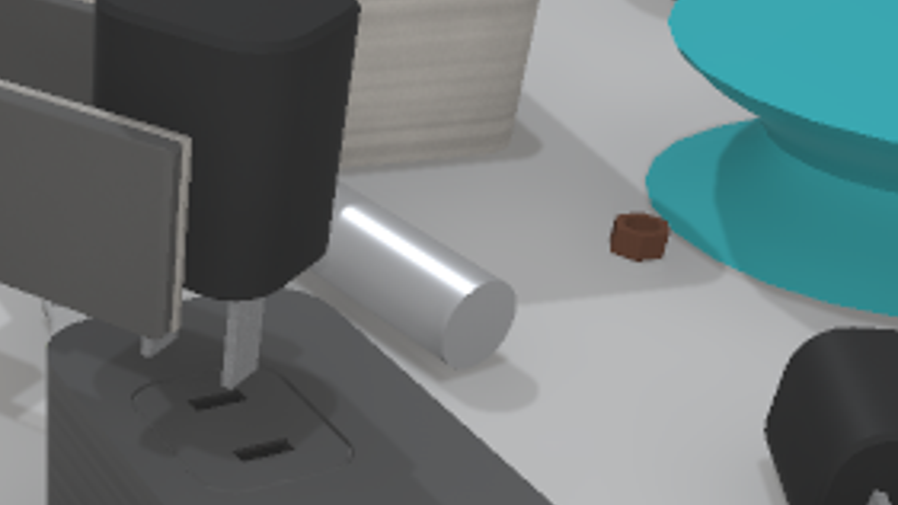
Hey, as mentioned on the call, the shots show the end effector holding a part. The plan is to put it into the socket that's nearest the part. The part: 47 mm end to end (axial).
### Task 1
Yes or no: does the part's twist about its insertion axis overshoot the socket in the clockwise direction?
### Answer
No
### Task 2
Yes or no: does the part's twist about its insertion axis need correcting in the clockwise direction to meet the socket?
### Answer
Yes
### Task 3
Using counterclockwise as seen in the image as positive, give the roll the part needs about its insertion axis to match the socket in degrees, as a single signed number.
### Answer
-30
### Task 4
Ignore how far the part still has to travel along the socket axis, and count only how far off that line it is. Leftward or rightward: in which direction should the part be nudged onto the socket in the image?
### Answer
Rightward
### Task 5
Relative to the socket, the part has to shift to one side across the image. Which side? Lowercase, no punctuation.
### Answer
right
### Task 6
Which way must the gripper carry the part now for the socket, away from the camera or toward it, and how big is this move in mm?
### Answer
Toward the camera, 12 mm.
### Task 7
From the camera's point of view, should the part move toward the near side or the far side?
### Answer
Toward the near side.
